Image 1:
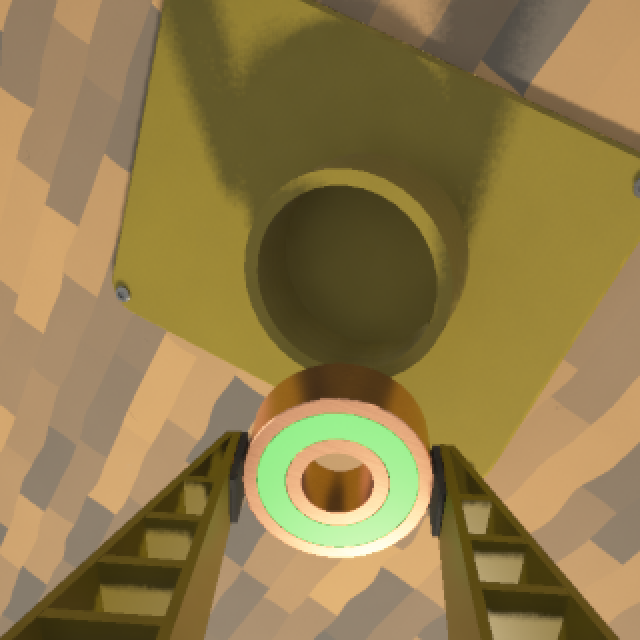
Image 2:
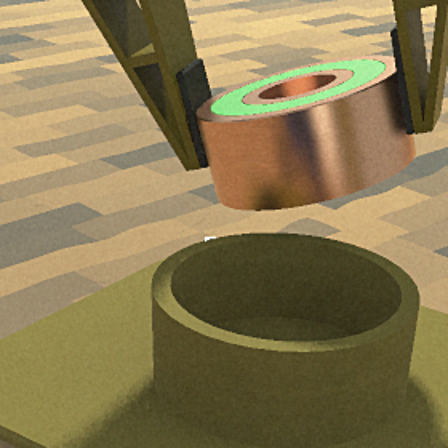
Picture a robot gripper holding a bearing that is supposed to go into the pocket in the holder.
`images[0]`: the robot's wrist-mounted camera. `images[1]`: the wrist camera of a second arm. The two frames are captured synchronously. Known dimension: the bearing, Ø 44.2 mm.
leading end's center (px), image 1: (339, 443)
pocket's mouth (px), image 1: (343, 283)
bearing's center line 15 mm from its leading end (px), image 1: (337, 476)
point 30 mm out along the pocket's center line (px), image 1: (297, 329)
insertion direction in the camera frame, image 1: [0.34, -0.48, 0.81]
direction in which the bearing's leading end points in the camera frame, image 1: [0.06, -0.51, 0.86]
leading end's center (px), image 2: (315, 172)
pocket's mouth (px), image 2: (286, 285)
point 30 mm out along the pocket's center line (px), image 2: (296, 126)
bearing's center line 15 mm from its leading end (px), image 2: (300, 101)
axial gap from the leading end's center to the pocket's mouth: 0.92 cm
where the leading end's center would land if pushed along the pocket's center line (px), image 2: (312, 213)
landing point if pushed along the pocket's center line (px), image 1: (351, 426)
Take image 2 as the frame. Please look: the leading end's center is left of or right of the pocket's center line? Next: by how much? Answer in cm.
right, 0.42 cm
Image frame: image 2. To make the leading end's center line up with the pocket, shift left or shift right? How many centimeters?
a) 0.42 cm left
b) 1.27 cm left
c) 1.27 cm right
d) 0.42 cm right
a
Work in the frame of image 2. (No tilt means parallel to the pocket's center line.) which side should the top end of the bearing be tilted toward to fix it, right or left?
right
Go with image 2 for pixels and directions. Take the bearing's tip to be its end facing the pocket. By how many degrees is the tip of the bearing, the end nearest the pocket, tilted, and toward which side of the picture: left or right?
16° to the right
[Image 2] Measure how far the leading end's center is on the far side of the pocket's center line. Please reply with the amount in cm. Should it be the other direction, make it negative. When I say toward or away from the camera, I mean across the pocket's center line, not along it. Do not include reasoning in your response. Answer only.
3.81
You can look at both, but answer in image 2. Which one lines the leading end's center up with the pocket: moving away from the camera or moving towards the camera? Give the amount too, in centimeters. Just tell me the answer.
towards, 3.81 cm
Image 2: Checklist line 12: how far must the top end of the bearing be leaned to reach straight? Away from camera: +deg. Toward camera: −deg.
-3°
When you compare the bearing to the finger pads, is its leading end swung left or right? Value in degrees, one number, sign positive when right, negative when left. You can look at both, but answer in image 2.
0
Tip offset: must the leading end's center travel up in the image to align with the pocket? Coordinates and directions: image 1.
yes
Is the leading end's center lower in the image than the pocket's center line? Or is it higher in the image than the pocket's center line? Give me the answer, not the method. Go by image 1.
lower
